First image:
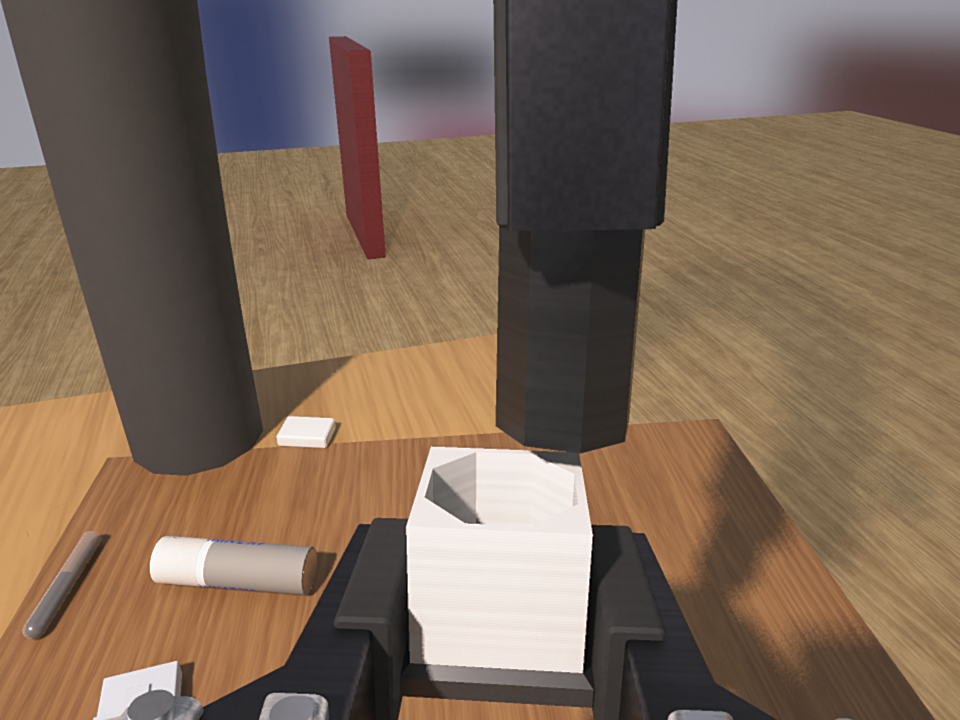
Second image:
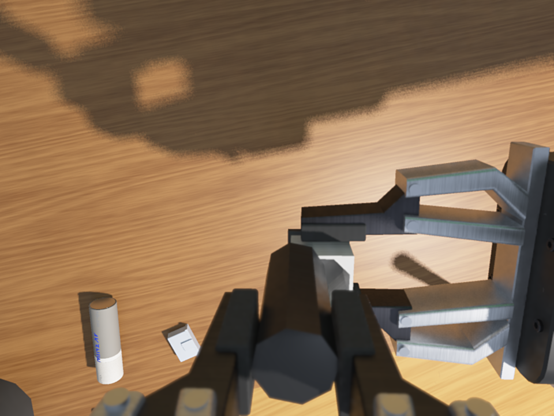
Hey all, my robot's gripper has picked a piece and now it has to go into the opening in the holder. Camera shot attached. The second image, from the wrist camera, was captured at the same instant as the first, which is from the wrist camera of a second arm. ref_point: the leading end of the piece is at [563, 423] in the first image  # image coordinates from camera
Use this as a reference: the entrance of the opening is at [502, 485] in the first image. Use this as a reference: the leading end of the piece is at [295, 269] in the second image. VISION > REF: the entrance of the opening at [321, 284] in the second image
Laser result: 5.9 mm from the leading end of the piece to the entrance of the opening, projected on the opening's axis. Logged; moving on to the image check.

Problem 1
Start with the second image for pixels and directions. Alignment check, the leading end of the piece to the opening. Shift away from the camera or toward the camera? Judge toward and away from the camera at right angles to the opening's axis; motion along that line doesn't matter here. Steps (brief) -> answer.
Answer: The second image: tip at [295, 269], opening at [321, 284]
The first image: tip at [563, 423], opening at [502, 485]
Let g be the gap along the axis, d the offset away from the second image's camera, and s the offset to the right in the second image
s ≈ -9.8 mm
In the second image it looks -6.9 mm out along the axis: 0.46 g + 0.89 d + 0.06 s = -6.9
In the first image it looks 10.1 mm out along the axis: 0.88 g - 0.02 d - 0.48 s = 10.1
Solving: g = 5.9 mm, d = -10.1 mm
=> Away

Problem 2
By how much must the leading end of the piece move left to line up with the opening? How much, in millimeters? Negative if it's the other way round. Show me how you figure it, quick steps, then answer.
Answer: Tip at [295, 269], opening at [321, 284]
Gap along the axis ≈ 5.9 mm
Pushed straight in, it lands at [295, 262]
Its miss has a component of 24.8 px left
Scale that way ≈ 2.53 px/mm
Offset = 24.8 / 2.53 = 9.8 mm
=> -9.8

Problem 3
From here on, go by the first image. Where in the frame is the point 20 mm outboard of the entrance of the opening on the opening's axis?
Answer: [504, 359]

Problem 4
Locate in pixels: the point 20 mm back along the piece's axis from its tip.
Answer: [569, 303]

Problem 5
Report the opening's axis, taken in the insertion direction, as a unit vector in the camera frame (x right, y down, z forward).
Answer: [-0.01, 0.95, 0.31]

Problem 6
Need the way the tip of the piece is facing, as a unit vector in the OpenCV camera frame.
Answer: [-0.01, 0.95, 0.31]

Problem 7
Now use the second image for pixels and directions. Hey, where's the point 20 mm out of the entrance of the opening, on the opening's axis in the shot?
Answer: [324, 311]

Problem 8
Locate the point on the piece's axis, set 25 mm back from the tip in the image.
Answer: [294, 302]

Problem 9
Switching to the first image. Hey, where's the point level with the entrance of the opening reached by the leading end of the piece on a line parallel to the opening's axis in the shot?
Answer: [561, 456]

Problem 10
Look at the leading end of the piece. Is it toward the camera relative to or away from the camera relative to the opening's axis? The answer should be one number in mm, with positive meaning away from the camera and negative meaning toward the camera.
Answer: 10.8

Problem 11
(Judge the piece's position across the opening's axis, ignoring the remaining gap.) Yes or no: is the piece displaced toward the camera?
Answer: No
